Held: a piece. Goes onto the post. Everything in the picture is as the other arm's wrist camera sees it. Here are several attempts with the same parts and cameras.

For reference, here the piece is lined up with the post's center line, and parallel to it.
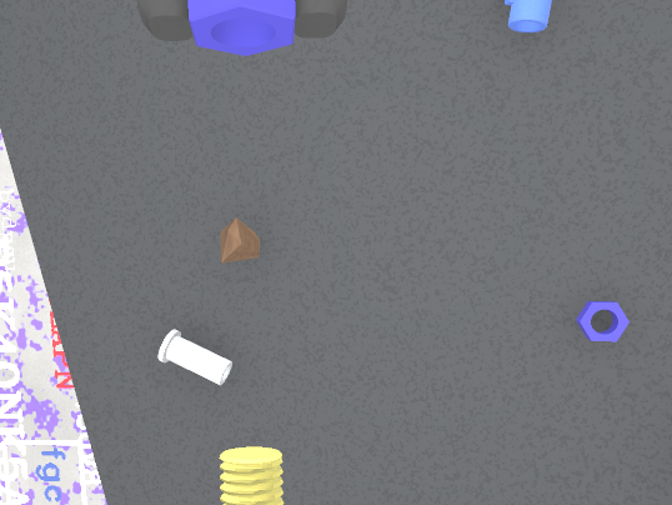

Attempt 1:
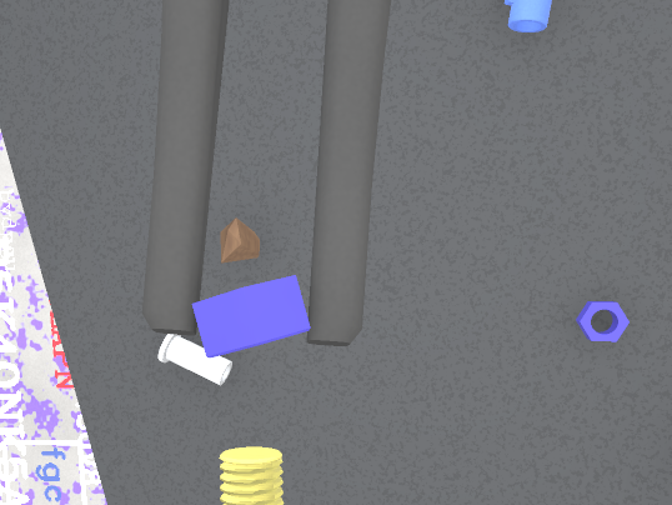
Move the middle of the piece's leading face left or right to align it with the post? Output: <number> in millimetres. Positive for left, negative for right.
1.4
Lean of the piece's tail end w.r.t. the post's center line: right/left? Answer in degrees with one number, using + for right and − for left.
-14
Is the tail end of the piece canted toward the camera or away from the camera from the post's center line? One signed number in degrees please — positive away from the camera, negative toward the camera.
1
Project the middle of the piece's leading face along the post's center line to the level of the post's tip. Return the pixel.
(262, 452)
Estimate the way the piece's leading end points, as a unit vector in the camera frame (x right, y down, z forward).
[0.27, 0.96, -0.04]

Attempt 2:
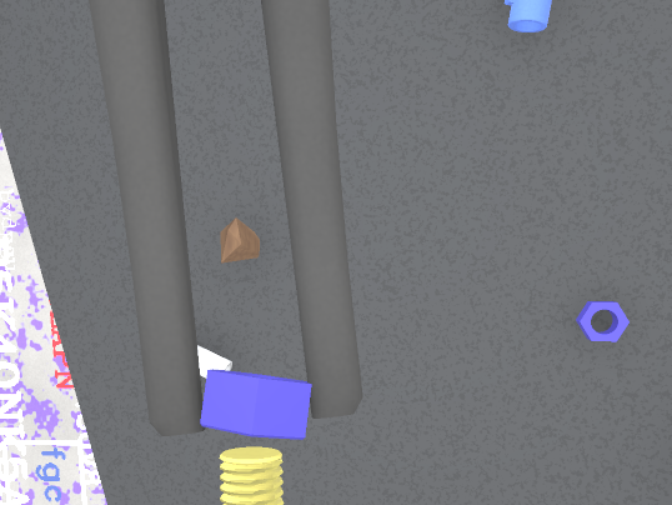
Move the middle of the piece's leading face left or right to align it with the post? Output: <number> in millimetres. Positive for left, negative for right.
0.3
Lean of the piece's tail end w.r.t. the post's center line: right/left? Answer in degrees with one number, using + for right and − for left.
9
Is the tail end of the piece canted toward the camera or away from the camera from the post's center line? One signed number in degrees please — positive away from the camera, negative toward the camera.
3
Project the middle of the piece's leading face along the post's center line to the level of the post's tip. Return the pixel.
(253, 449)
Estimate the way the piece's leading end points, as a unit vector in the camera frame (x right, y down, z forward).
[-0.13, 0.99, -0.09]

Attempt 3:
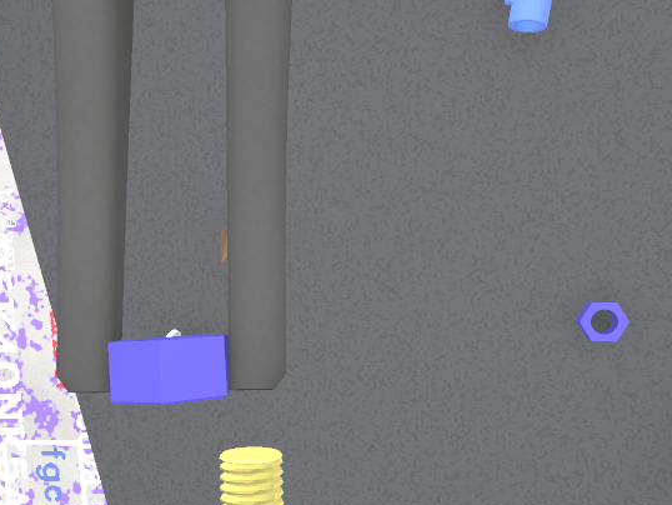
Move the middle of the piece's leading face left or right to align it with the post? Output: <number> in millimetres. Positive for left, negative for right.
-8.9
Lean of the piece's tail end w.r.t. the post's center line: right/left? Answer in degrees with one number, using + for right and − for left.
-2
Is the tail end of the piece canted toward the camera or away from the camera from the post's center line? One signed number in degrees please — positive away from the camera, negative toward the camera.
0
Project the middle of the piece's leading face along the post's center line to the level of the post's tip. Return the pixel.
(175, 464)
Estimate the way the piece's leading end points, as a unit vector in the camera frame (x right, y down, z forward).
[0.06, 1.00, -0.02]

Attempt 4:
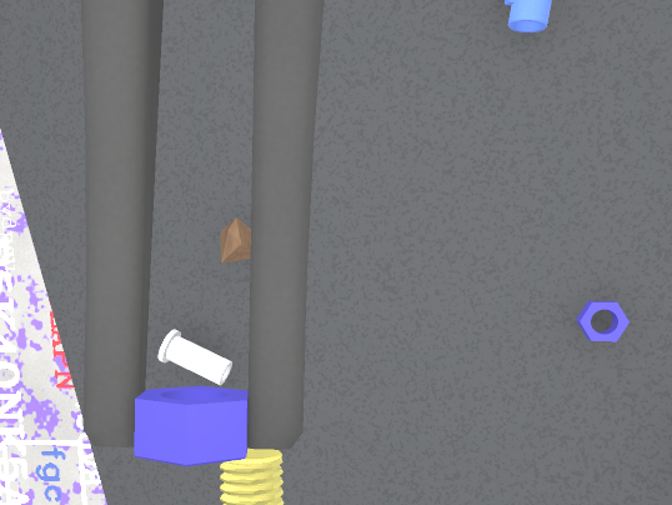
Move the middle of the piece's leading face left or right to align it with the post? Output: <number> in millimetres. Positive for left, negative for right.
-6.9
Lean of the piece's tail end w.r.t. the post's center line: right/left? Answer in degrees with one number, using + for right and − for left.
2
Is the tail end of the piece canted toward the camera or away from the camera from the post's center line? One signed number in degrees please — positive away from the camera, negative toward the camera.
-2
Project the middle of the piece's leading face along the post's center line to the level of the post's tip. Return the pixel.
(194, 458)
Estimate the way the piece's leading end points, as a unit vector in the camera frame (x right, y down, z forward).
[-0.01, 1.00, 0.01]
